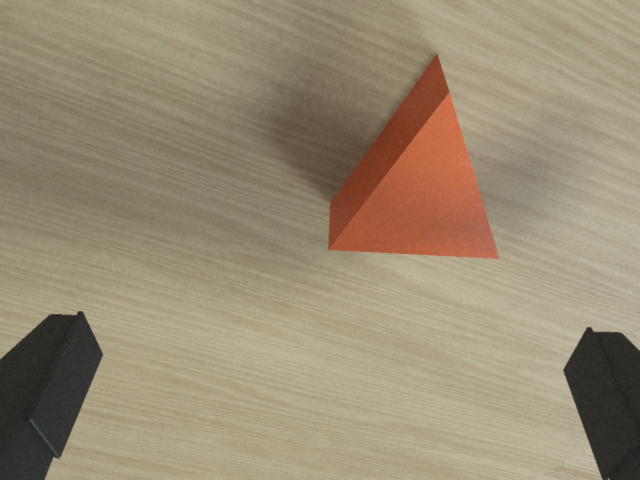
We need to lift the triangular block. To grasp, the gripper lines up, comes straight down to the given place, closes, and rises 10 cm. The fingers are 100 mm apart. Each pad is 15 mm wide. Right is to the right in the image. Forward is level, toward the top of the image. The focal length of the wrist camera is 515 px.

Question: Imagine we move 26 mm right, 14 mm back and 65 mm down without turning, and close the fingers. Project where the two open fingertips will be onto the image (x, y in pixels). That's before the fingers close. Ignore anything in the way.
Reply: [260, 199] and [574, 207]

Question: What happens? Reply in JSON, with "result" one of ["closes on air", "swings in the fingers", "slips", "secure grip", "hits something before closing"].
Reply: {"result": "secure grip"}

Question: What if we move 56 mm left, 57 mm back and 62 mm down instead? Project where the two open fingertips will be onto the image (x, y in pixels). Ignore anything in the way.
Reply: [50, 289] and [315, 297]

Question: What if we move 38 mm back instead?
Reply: [136, 422] and [523, 437]
